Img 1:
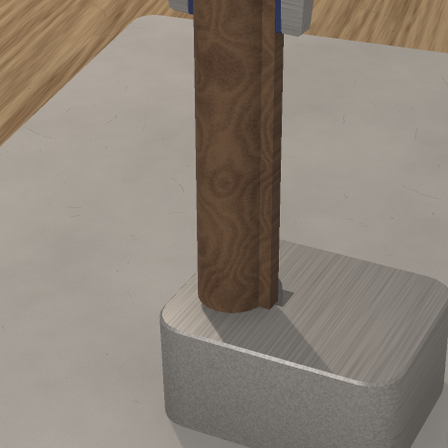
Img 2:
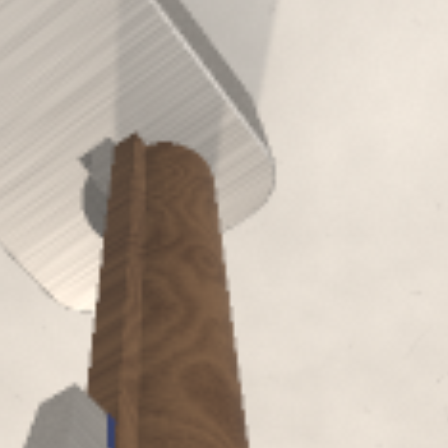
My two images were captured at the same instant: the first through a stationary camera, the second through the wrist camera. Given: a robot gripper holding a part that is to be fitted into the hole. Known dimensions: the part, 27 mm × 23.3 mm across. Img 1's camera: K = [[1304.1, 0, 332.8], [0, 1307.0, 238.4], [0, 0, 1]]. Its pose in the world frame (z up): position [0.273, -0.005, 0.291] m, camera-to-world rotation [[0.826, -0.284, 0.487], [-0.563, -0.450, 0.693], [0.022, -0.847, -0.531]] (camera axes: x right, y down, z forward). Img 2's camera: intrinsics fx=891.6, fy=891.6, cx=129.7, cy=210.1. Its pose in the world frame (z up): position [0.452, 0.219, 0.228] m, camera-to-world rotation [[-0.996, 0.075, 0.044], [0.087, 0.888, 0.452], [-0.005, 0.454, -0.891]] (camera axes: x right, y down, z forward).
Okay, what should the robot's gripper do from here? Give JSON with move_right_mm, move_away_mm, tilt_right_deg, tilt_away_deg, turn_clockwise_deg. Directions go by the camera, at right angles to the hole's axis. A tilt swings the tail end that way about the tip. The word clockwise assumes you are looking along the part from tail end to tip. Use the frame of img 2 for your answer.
{"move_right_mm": -6.3, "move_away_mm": 4.0, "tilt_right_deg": 1, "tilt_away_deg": 0, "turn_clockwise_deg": -1}
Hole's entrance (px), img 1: (243, 287)
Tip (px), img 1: (232, 293)
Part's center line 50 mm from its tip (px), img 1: (232, 160)
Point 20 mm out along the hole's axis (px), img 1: (242, 237)
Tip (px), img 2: (164, 188)
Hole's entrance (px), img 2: (138, 200)
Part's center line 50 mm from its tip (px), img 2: (166, 308)
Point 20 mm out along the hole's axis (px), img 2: (138, 241)
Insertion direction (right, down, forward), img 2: [0.01, -0.45, 0.89]
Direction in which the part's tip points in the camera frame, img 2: [0.03, -0.46, 0.89]
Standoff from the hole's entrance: 2.3 mm
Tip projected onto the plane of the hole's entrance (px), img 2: (164, 184)
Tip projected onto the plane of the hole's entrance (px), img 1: (232, 298)
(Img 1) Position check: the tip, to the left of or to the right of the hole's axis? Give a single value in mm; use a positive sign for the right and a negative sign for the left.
-3.7
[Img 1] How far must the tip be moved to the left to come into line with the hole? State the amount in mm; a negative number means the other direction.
-3.7
